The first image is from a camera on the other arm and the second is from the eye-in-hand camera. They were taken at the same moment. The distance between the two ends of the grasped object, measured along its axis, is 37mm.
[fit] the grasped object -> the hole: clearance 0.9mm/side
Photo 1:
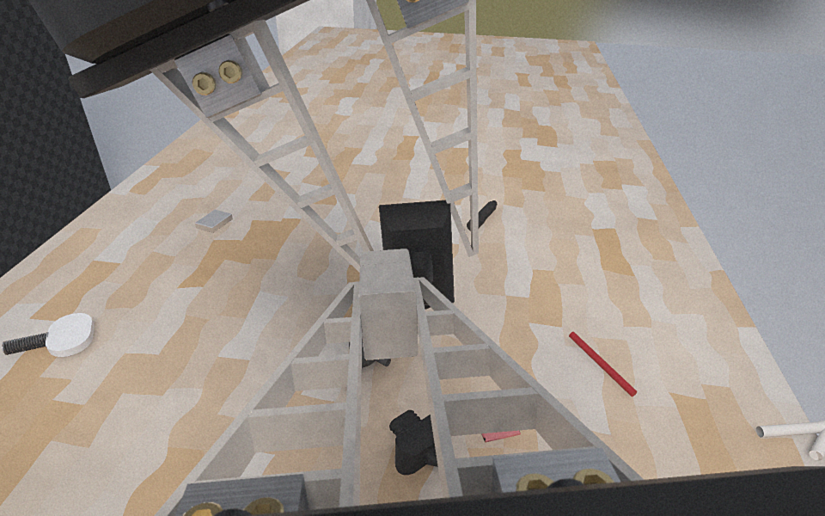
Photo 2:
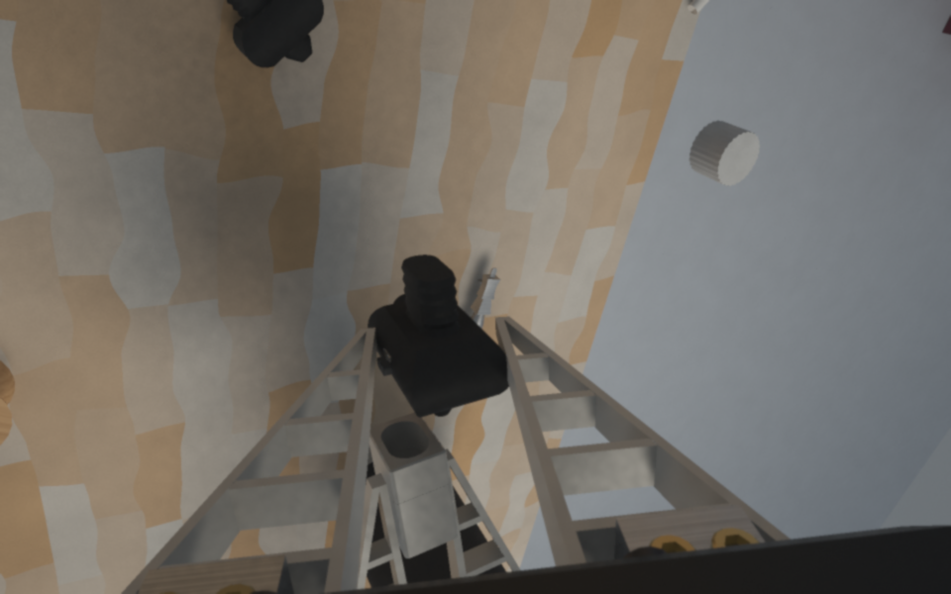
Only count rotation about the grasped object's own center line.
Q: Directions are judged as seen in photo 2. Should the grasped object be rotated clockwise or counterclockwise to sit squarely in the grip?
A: clockwise

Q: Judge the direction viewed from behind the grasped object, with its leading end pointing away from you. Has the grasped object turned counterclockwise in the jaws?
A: yes

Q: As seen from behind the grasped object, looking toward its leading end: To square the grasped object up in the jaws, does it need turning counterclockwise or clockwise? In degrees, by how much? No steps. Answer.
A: 18° clockwise
